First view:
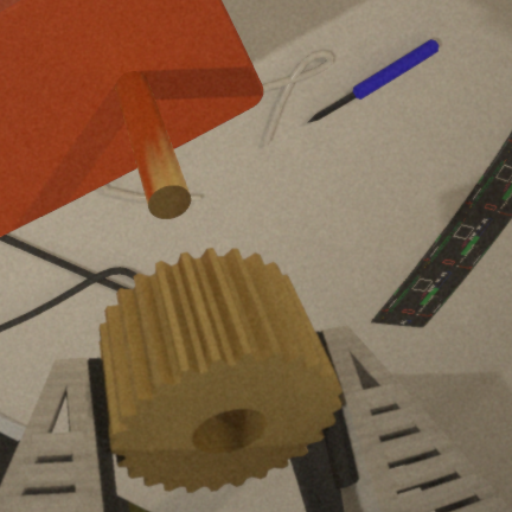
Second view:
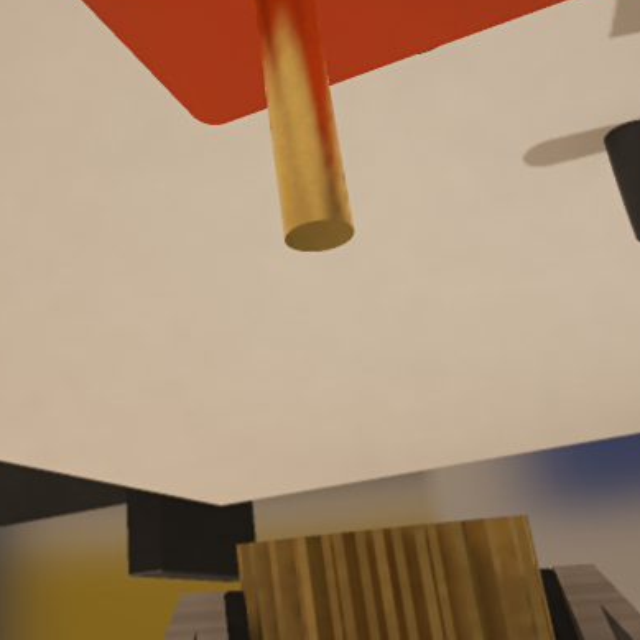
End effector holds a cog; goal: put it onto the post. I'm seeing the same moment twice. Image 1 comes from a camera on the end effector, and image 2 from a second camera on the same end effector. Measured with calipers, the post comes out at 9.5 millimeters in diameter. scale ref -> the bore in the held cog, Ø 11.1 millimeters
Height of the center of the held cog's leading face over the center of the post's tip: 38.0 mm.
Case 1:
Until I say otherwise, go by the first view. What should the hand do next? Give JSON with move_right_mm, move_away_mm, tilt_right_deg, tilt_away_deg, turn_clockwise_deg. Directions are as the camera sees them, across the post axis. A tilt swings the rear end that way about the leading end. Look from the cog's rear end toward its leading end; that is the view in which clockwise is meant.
{"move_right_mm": 1.4, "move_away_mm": 4.4, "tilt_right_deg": 0, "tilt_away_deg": 6, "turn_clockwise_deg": 0}
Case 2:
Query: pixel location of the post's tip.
(169, 202)
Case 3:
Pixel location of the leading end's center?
(199, 327)
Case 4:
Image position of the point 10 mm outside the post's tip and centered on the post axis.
(179, 233)
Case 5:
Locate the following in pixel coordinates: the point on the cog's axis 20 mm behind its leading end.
(226, 419)
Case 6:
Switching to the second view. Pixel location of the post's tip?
(319, 236)
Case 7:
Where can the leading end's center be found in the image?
(377, 530)
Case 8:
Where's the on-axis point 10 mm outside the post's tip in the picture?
(329, 304)
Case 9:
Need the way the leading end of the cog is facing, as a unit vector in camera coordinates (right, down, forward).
[-0.09, -0.93, 0.36]
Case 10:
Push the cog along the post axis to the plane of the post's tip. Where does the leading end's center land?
(333, 248)
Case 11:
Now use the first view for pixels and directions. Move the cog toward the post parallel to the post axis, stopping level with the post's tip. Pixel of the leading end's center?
(159, 189)
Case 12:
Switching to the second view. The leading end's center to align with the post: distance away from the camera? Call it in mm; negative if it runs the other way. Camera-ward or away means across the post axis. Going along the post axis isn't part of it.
-4.3
